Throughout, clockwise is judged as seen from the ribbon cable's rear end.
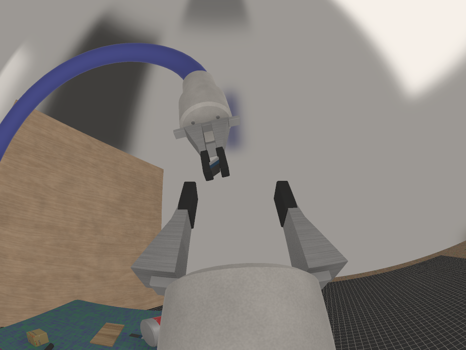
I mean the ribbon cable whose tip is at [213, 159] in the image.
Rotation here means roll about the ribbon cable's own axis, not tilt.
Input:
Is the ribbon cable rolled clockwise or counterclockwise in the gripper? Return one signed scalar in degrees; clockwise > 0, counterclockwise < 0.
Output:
28
